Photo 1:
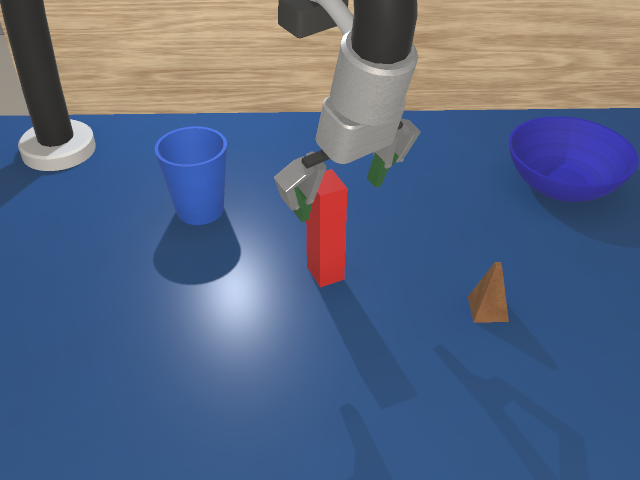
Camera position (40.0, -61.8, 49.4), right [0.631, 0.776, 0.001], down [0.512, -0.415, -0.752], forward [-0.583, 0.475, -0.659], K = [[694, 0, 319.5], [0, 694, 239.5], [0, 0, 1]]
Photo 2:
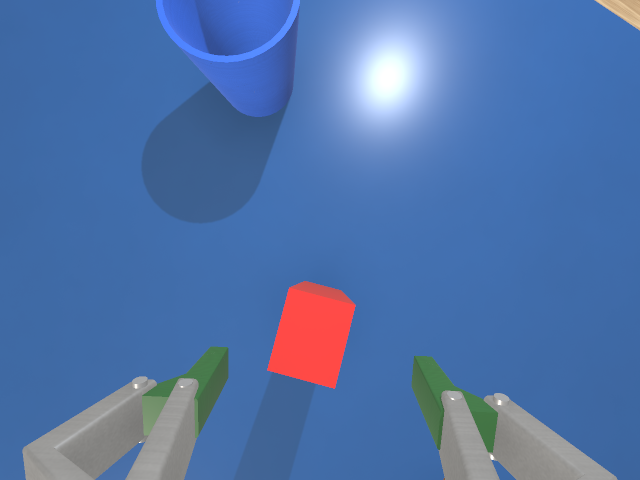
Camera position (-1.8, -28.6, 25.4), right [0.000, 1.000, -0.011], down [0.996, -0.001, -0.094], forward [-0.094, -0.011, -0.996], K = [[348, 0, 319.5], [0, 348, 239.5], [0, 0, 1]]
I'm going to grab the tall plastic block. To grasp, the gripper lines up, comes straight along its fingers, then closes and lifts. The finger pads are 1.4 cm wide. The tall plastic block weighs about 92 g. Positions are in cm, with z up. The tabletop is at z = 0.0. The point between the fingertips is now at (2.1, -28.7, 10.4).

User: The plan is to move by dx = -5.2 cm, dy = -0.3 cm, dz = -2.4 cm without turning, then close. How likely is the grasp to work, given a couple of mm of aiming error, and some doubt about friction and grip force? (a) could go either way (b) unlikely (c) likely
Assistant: b

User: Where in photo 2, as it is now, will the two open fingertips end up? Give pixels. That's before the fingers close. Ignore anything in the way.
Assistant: (238, 244) and (391, 250)

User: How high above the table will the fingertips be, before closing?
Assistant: 8.0 cm
